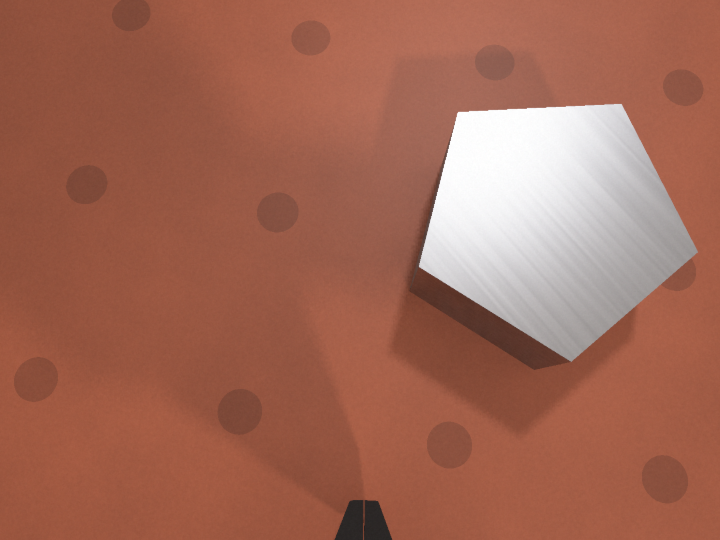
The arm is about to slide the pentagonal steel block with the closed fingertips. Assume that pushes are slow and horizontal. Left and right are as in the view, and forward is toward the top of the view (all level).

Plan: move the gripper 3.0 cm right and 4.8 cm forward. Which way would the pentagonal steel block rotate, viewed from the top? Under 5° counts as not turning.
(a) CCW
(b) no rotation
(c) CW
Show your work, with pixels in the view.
The push goes from [363, 517] to [504, 274].
In the view, it goes mostly up.
The center of mass is at [535, 233]. Projected to the push's height, it's at [527, 242].
The push's line passes through the center of mass.
Pushing up, through the center of mass, slides it with almost no turn.
Answer: b
